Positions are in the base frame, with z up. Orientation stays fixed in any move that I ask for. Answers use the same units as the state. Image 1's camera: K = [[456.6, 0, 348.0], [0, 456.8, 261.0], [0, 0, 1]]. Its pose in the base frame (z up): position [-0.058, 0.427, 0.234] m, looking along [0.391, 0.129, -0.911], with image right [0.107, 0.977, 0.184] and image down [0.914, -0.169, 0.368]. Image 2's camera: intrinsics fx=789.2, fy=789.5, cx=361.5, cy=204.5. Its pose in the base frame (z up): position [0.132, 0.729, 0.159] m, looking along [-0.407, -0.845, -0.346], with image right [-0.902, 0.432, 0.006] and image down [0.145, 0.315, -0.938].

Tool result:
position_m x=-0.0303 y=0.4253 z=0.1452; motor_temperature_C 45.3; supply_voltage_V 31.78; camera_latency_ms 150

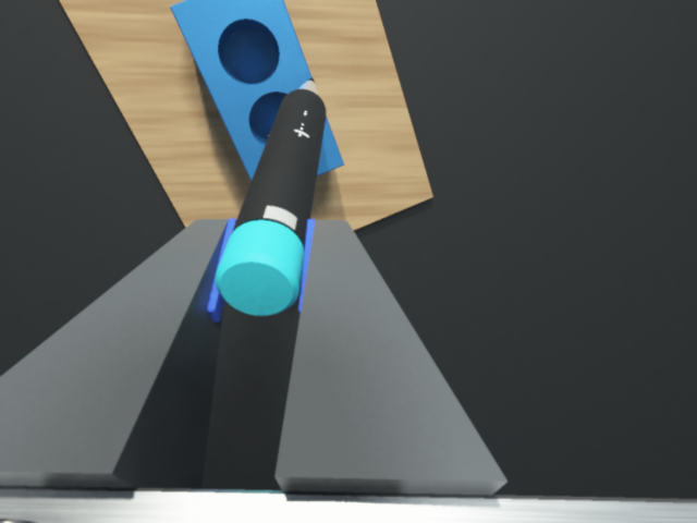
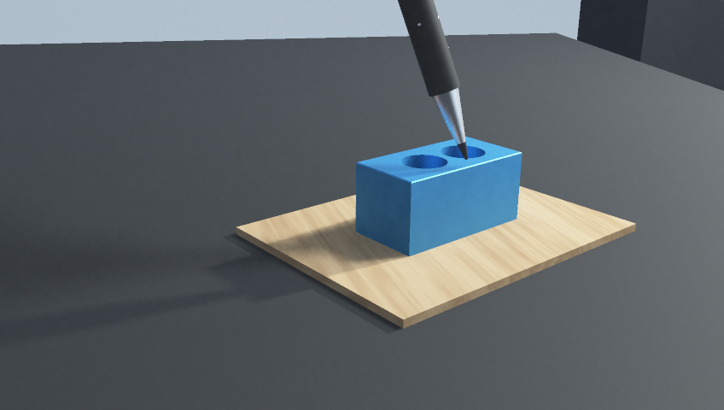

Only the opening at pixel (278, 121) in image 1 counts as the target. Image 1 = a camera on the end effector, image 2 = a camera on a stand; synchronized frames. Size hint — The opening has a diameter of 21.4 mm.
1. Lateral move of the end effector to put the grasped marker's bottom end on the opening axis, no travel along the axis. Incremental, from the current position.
x=0.0132 y=-0.0144 z=0.0000
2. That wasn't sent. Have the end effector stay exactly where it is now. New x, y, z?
x=-0.0303 y=0.4253 z=0.1452
